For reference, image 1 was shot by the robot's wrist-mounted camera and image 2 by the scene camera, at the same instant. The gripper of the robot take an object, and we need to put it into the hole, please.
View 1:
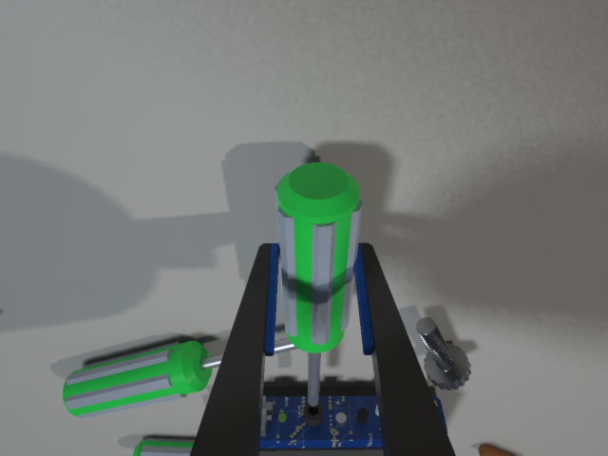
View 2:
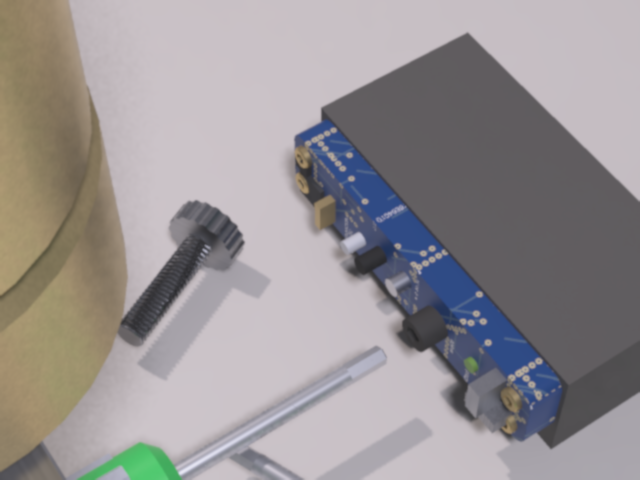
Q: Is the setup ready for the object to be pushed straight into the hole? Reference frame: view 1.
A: Yes. It's lined up and straight, so slide it straight in.
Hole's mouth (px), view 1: [313, 410]
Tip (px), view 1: [313, 401]
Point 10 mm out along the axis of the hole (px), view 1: [313, 400]
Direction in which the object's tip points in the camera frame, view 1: [0.00, 0.71, 0.70]
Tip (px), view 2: [382, 354]
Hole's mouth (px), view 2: [412, 335]
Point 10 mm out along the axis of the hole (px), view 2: [378, 356]
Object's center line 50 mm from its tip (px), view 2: [198, 462]
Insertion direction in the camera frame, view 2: [0.83, -0.46, 0.32]
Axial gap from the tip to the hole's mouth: 9 mm
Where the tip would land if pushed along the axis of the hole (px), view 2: [412, 335]
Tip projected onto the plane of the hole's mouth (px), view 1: [313, 410]
